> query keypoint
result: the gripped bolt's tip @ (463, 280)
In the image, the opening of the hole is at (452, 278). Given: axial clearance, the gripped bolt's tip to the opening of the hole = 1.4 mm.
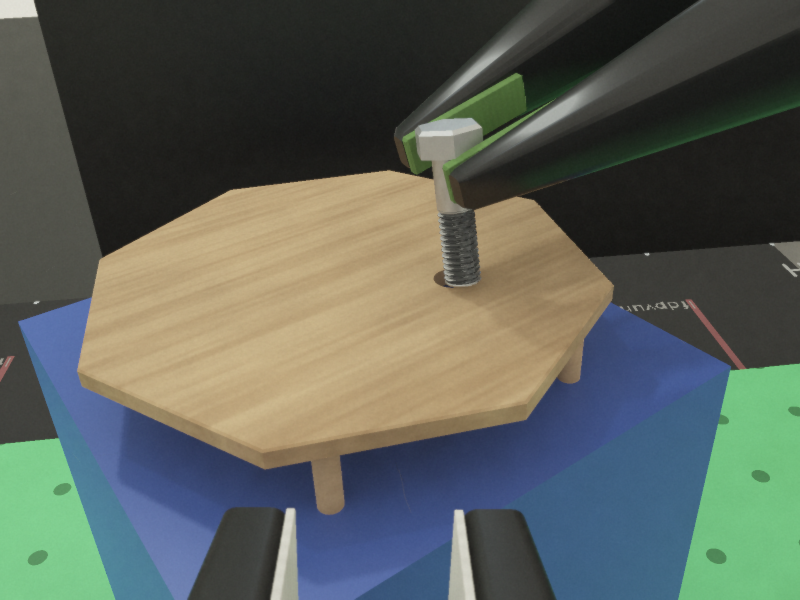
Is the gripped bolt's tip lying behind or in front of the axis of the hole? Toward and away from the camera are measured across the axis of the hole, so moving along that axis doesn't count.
In front
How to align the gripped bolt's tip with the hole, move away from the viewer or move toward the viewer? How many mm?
Away, 3.5 mm
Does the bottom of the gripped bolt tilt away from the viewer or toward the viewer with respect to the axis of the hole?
Toward
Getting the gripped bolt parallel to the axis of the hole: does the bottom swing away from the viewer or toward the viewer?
Away
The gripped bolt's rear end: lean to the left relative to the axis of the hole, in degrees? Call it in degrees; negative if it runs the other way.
6
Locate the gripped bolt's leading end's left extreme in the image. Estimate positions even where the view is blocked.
(445, 282)
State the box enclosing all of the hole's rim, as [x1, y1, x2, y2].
[433, 269, 471, 287]
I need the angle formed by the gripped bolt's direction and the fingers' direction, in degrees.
74 degrees
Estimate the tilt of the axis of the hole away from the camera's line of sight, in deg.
60 degrees
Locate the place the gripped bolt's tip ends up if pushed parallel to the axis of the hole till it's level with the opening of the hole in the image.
(463, 286)
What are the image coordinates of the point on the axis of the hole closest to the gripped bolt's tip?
(452, 272)
